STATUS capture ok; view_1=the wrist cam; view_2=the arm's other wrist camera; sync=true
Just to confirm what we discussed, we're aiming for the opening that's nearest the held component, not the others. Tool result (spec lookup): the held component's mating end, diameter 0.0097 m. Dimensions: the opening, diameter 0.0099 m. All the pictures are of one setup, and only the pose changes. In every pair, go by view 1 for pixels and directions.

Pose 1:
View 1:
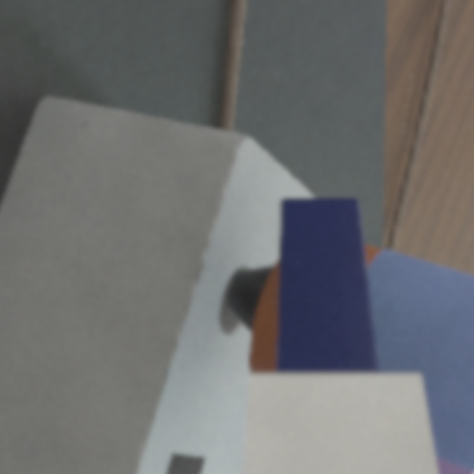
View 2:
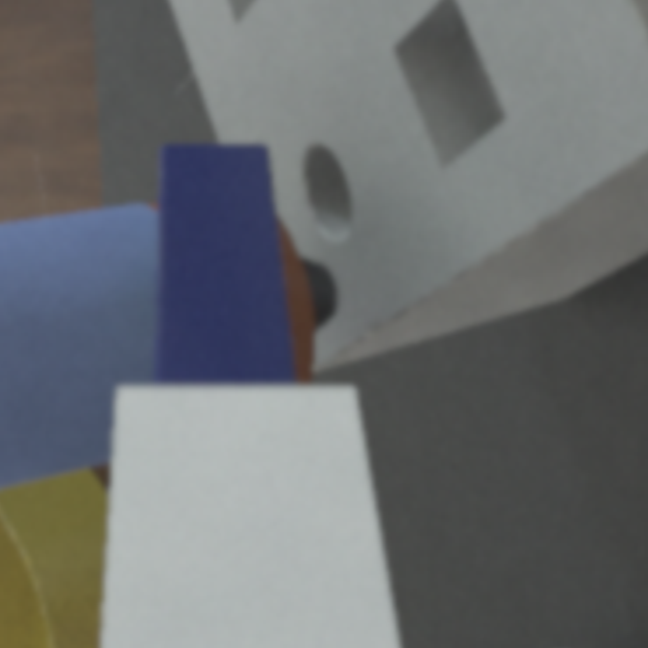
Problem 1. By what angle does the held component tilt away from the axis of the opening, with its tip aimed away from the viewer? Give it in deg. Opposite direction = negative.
-3
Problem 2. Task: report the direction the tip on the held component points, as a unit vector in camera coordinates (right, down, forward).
[-0.91, -0.25, 0.35]
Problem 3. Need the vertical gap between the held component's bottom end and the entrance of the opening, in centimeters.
0.4 cm

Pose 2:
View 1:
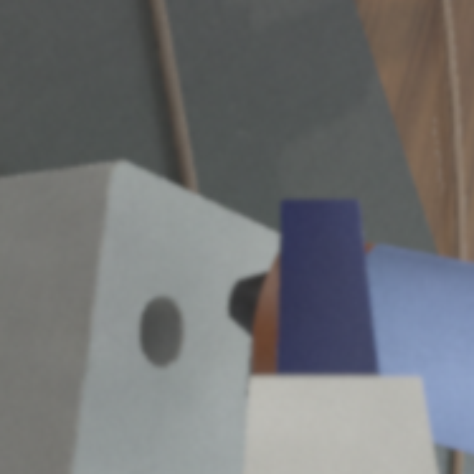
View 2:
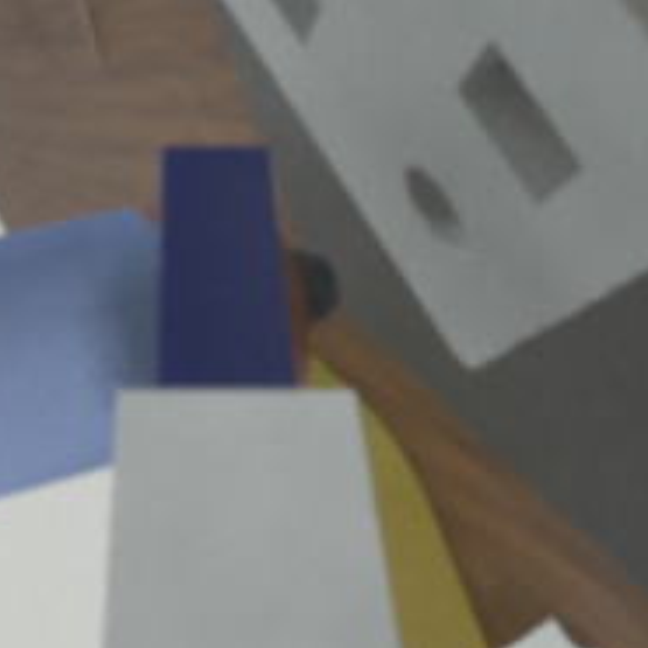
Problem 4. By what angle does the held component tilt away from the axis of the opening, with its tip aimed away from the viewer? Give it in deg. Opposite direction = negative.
-12
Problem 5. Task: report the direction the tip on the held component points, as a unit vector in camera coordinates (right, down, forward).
[-0.92, -0.16, 0.35]
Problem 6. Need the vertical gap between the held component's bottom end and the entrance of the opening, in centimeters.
1.2 cm

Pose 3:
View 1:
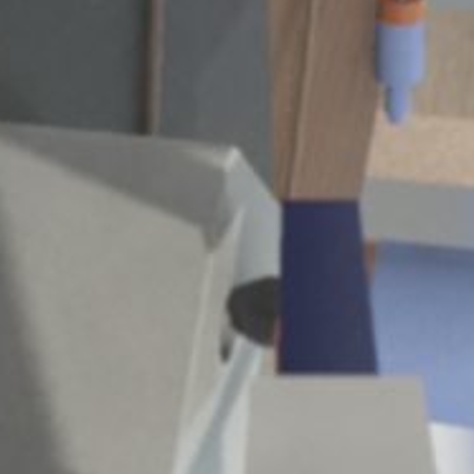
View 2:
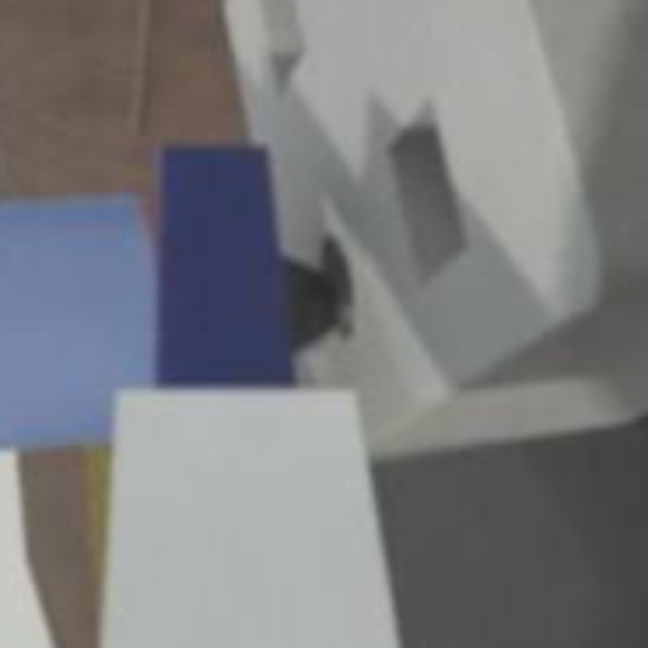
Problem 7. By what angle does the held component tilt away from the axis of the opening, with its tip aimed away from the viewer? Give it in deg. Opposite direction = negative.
-4
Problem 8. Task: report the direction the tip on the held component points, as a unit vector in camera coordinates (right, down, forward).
[-0.99, -0.10, 0.14]
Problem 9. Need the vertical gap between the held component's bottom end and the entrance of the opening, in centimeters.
0.0 cm

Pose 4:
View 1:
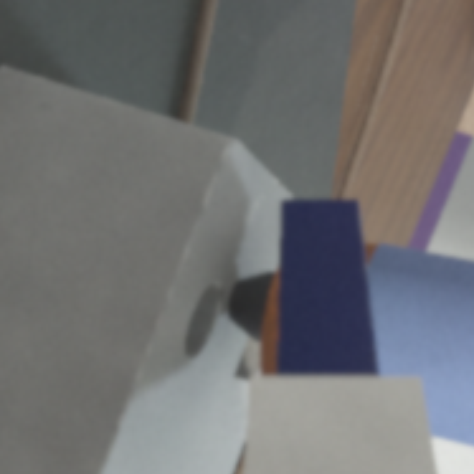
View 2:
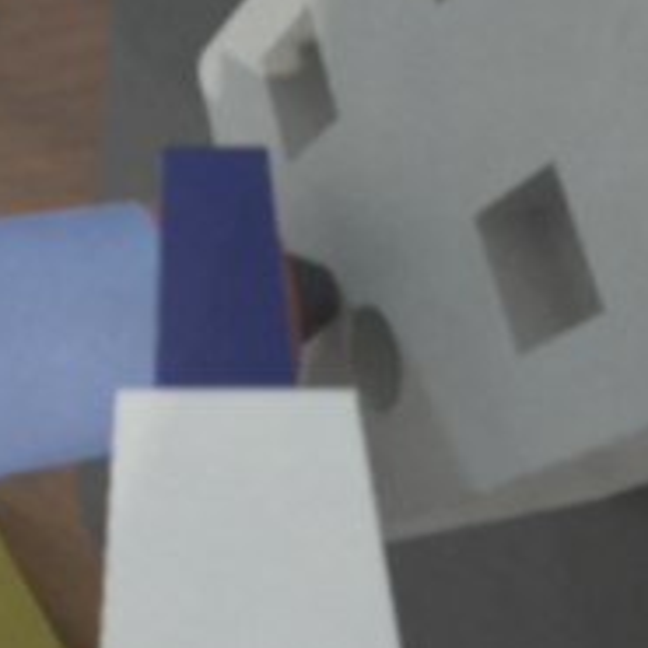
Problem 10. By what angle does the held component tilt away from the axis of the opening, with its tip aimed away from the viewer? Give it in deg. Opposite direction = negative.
0
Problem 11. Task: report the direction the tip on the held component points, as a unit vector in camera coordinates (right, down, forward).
[-0.95, -0.16, 0.26]
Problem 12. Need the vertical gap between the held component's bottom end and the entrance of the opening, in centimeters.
0.1 cm

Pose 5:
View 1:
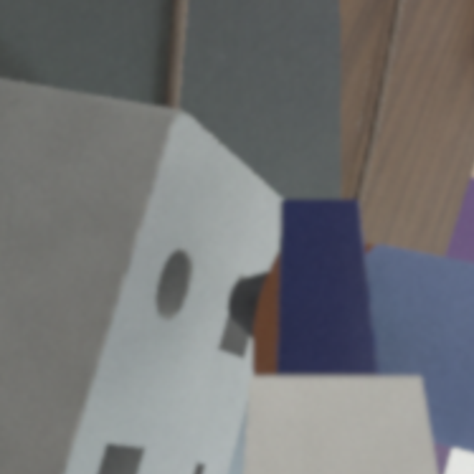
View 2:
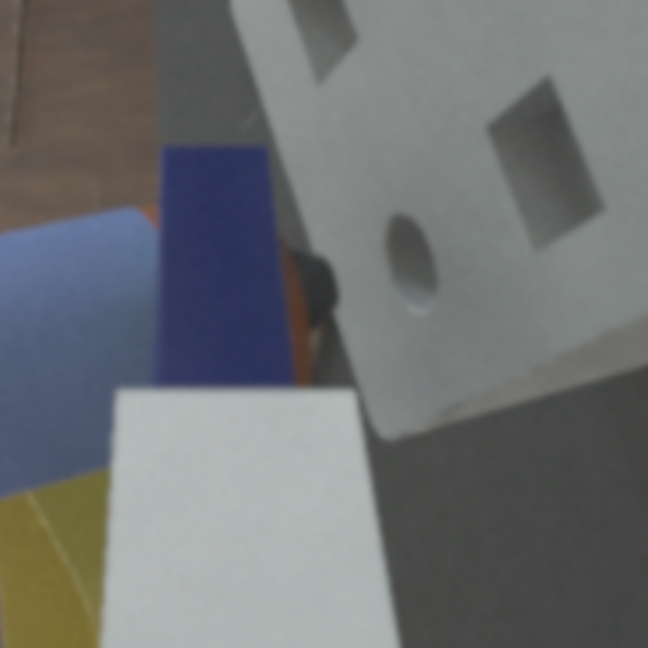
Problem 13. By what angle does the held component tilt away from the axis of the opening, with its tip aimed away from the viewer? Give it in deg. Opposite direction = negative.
0
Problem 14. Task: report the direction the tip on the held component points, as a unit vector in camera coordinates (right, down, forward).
[-0.92, -0.16, 0.35]
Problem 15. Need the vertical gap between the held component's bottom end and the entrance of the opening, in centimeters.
1.0 cm

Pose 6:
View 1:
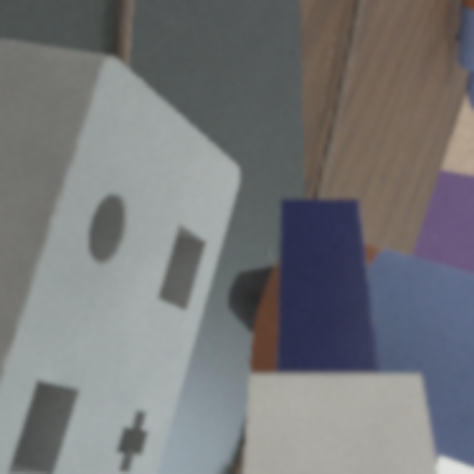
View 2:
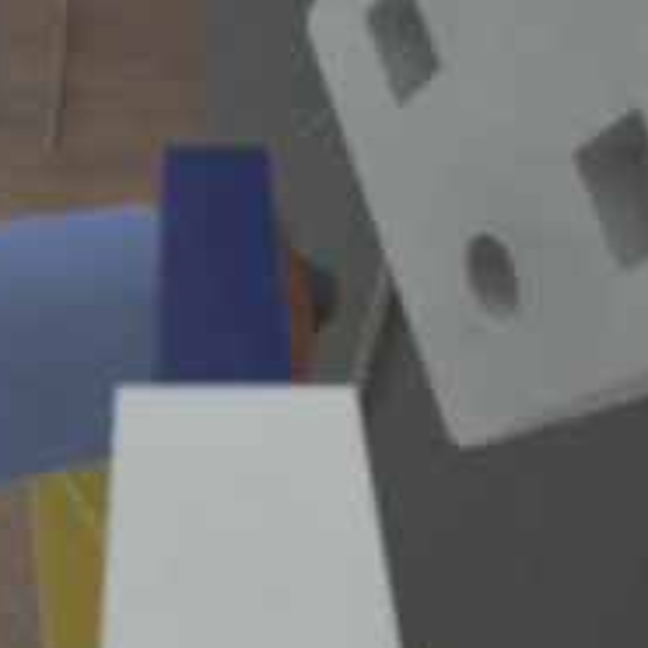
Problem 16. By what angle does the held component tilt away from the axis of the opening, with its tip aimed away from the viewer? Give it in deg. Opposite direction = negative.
-2
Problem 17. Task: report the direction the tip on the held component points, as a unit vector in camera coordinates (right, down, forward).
[-0.91, -0.24, 0.33]
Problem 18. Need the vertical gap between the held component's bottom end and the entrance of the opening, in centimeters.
2.1 cm
